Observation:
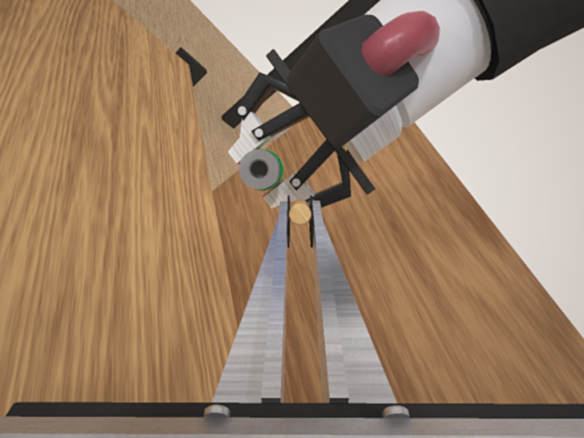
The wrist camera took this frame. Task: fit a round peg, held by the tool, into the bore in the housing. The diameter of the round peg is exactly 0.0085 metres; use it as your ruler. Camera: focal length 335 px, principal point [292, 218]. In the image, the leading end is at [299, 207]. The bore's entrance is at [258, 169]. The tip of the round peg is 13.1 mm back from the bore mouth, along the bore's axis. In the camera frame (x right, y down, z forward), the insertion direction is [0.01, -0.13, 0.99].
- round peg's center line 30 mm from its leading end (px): [300, 214]
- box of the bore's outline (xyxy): [249, 160, 267, 178]
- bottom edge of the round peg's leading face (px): [299, 215]
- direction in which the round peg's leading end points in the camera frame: [0.02, -0.12, 0.99]
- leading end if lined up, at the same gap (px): [255, 169]
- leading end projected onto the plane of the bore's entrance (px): [299, 205]
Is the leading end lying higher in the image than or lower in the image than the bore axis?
lower
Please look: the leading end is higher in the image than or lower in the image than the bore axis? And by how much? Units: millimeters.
lower, 18.4 mm
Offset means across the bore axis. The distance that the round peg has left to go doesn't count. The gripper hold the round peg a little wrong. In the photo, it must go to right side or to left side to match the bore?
Left side
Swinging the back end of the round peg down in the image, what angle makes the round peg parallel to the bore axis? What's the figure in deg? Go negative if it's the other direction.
1
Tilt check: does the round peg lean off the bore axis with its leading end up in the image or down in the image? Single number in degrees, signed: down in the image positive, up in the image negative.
1
